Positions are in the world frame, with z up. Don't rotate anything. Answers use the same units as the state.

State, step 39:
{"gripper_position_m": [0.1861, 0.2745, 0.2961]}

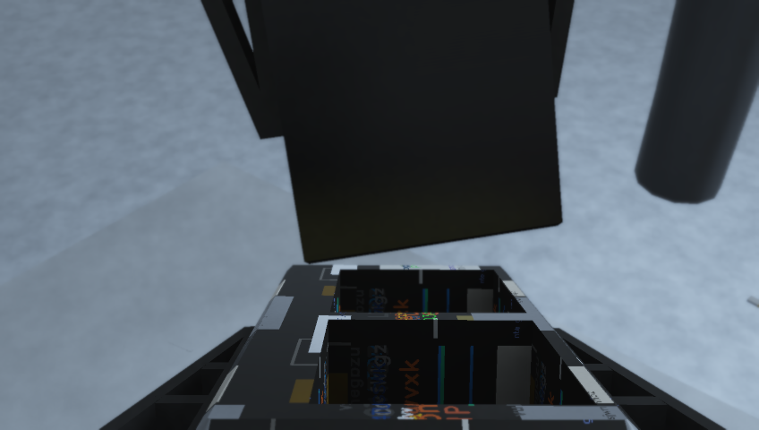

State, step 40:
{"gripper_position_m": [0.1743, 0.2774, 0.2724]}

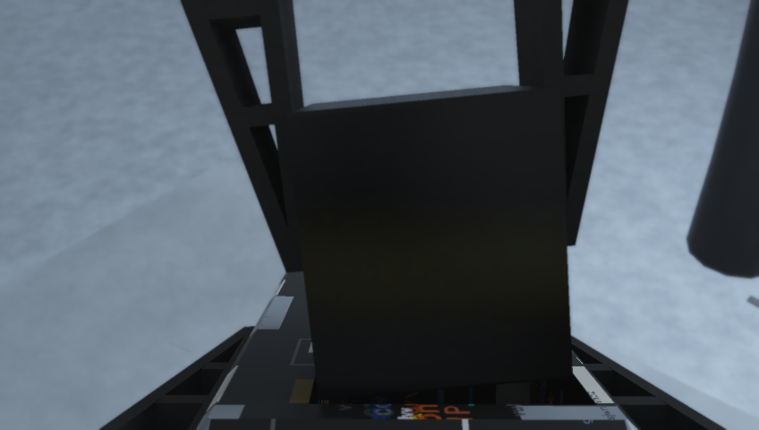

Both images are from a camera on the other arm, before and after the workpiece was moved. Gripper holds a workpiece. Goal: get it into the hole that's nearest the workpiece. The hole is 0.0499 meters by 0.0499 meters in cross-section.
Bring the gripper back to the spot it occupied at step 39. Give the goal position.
[0.1861, 0.2745, 0.2961]
